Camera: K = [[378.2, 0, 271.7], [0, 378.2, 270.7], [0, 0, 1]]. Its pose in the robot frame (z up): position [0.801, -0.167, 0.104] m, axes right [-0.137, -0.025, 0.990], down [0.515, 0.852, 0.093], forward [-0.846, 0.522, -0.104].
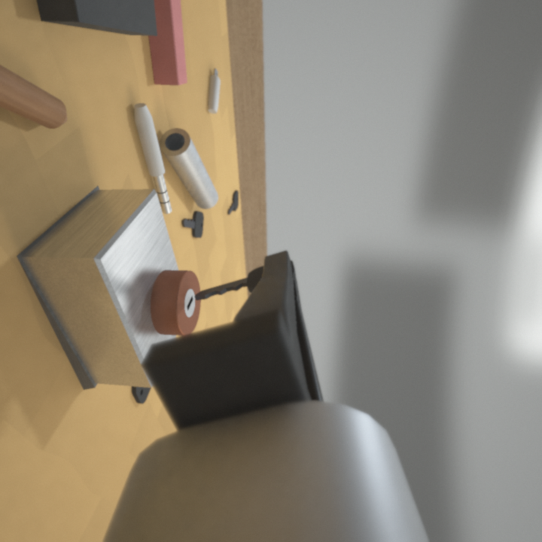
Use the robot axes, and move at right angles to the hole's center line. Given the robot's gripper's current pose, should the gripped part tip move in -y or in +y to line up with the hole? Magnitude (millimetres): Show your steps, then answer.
Move down in the image ≈ 2.8 mm, along [0.59, 0.81, 0.06]
Move away from the camera ≈ 0.7 mm, along [-0.81, 0.59, 0.06]
y: 2.8 × 0.81 + 0.7 × 0.59 = 2.7 mm
So: +y, 2.7 mm

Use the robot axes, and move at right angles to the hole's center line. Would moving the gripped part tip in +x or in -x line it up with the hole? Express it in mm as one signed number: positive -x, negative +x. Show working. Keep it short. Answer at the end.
Move down in the image ≈ 2.8 mm, along [0.59, 0.81, 0.06]
Move away from the camera ≈ 0.7 mm, along [-0.81, 0.59, 0.06]
x: 2.8 × 0.59 + 0.7 × -0.81 = 1.1 mm
So: -1.1

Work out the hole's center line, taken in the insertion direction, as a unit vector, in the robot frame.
[-0.01, 0.09, -1.00]

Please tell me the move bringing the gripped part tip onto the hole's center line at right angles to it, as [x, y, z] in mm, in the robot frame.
[1.1, 2.6, 0.2]

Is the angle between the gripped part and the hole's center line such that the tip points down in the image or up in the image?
Down

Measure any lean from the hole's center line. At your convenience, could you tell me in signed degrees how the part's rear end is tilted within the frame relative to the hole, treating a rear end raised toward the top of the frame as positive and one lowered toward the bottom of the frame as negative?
+17°

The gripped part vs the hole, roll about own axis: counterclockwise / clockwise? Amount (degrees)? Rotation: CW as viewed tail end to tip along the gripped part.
Can't tell exactly from this view: somewhere between 27 degrees clockwise and 2 degrees counterclockwise. I'd look again from closer, or from another side.

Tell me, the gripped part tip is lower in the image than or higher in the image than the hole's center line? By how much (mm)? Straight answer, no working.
Higher, 2.8 mm

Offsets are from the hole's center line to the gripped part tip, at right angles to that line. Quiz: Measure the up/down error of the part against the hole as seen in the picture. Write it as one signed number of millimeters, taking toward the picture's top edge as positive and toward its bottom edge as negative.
+2.8 mm
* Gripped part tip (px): (195,297)
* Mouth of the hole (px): (189,303)
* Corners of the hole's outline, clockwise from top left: (192,295), (193,299), (187,310), (186,306)
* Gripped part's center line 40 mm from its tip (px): (274,274)
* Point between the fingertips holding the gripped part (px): (280,269)
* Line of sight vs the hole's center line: 69 degrees
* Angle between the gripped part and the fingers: 90 degrees
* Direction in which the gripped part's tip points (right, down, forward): [-0.95, 0.28, 0.12]
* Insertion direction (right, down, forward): [-0.99, -0.02, 0.16]
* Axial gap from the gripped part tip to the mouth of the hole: 3.0 mm
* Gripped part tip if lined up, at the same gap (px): (195,303)
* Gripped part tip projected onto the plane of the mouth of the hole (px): (189,297)
